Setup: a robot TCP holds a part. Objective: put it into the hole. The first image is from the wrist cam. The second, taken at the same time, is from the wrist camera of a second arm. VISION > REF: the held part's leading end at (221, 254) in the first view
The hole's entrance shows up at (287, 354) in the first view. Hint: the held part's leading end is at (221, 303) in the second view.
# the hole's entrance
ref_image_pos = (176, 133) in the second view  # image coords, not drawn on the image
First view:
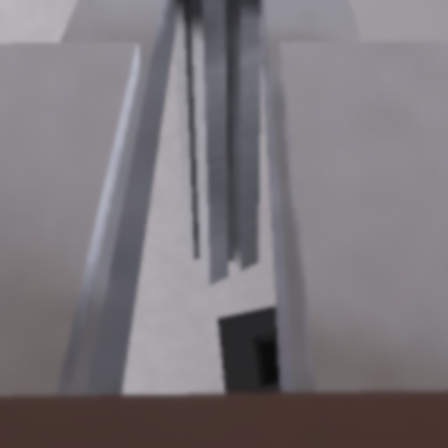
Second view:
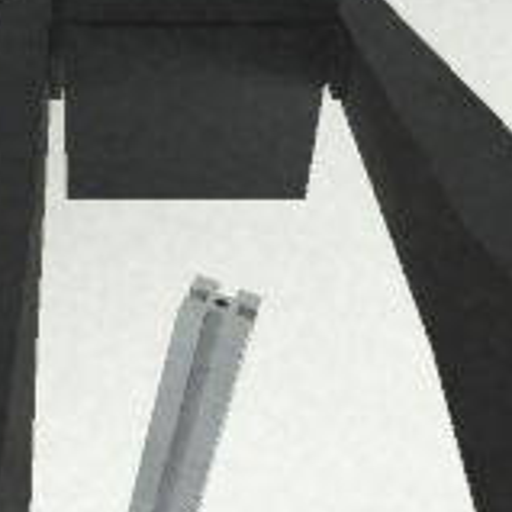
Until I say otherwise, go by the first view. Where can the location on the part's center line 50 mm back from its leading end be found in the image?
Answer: (217, 45)
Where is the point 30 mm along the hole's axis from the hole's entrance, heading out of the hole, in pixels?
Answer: (262, 242)
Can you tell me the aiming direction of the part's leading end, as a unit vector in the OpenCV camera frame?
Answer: [-0.01, 0.82, 0.58]
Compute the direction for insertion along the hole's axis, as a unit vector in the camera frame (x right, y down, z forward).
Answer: [0.16, 0.87, 0.47]
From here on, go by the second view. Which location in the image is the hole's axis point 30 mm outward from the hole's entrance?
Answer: (164, 311)
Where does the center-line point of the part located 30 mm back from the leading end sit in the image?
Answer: (178, 461)
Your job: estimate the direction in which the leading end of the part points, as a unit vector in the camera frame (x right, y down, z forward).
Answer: [0.17, -0.89, -0.43]
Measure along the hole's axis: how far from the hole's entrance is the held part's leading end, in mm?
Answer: 28.8 mm
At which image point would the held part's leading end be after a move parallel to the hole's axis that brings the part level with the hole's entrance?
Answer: (241, 131)
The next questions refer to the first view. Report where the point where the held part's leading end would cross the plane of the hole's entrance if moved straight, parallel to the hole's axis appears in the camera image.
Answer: (247, 361)
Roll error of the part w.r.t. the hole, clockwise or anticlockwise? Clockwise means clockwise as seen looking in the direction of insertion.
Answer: Anticlockwise
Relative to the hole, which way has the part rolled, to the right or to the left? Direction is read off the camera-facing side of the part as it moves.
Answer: Right
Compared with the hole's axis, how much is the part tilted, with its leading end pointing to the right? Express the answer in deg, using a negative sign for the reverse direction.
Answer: -9
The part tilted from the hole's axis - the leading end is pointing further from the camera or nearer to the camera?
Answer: Further
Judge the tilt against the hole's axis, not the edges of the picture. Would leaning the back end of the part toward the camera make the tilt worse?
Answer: Yes
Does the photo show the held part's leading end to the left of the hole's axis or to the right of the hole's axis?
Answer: Left
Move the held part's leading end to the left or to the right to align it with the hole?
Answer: Right
